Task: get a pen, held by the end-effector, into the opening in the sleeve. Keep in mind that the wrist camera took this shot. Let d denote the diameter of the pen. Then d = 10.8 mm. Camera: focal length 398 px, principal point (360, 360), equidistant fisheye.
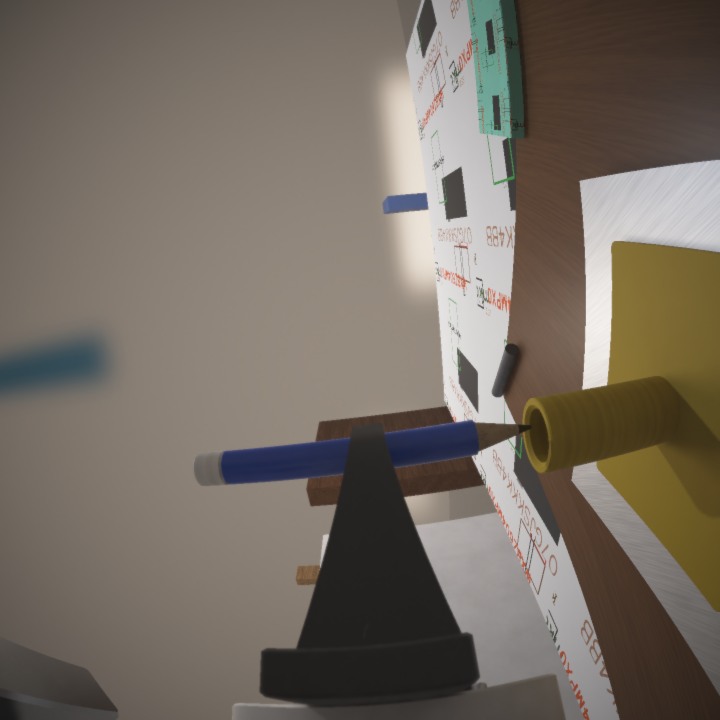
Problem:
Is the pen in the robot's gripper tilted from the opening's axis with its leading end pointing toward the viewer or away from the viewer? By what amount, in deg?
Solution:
toward, 0.7°

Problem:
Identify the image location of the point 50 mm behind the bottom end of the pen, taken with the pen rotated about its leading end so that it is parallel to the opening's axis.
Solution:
(368, 450)

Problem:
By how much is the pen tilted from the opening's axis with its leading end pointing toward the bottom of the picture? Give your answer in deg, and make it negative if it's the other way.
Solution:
-0.9

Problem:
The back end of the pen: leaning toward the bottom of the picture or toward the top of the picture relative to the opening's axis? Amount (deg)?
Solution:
down, 0.9°

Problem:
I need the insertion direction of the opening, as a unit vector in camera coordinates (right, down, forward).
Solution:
[0.99, -0.12, -0.03]

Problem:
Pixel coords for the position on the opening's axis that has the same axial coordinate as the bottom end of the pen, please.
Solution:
(531, 437)

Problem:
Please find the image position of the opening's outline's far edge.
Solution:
(526, 437)

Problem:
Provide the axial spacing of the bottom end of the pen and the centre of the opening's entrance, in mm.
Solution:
1.5 mm

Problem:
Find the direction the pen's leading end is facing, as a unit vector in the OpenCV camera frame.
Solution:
[0.99, -0.14, -0.04]

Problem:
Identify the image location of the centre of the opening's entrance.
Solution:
(535, 436)

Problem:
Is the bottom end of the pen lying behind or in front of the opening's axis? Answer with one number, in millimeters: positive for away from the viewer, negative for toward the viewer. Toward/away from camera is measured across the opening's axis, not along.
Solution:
-1.1

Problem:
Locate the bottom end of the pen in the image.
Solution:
(531, 426)

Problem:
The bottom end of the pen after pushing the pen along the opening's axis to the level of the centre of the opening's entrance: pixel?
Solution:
(535, 425)

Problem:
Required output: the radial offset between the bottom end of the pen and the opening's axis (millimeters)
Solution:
3.3 mm
